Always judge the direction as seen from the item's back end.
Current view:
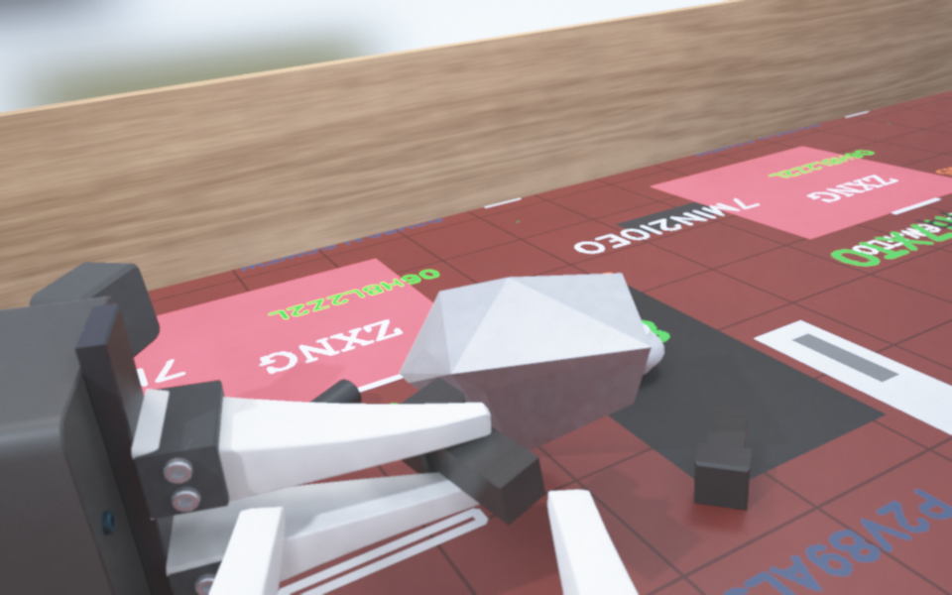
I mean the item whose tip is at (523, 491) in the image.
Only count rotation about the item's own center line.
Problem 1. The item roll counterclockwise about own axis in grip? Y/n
no
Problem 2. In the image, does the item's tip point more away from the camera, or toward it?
toward
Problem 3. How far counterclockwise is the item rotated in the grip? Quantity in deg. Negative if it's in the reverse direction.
-10
